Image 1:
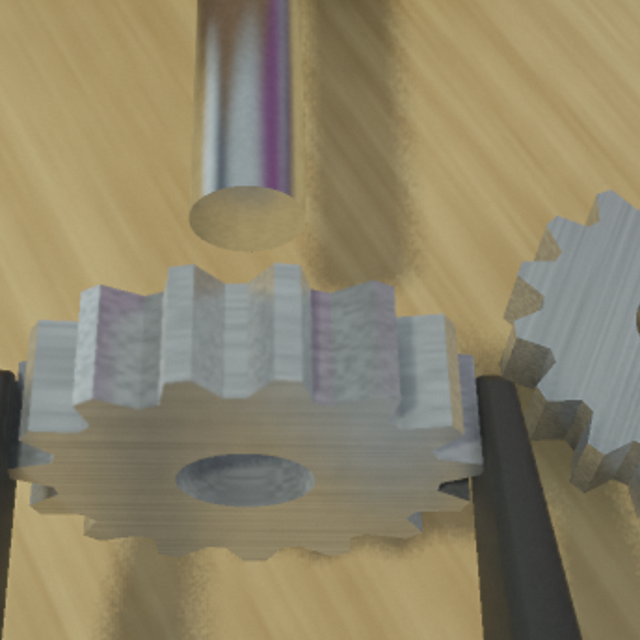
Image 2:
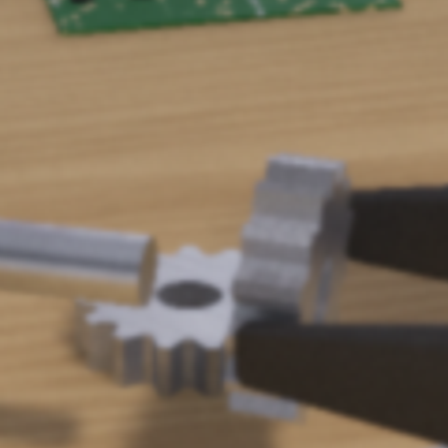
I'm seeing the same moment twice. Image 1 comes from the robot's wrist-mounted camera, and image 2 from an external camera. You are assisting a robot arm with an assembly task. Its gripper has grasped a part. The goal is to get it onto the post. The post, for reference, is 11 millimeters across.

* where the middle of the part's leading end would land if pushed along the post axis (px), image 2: (148, 271)
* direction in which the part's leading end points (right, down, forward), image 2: [-0.90, -0.15, 0.41]
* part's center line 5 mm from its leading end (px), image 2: (291, 289)
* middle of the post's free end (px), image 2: (148, 272)
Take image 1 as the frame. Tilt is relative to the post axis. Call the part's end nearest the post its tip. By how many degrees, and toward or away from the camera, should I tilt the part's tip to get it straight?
3 degrees, away from the camera.
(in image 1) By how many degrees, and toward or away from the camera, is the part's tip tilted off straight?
3 degrees, toward the camera.
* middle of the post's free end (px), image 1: (247, 219)
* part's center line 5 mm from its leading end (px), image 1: (245, 428)
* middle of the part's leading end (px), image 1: (246, 374)
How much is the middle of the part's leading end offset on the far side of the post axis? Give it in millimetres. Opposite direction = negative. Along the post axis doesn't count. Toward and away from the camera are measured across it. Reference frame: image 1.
0
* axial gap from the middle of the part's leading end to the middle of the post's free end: 16 mm
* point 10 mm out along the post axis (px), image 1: (246, 313)
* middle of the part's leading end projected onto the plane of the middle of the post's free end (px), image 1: (247, 218)
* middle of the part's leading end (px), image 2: (257, 283)
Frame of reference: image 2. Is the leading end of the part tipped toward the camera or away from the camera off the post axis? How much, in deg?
toward, 1°
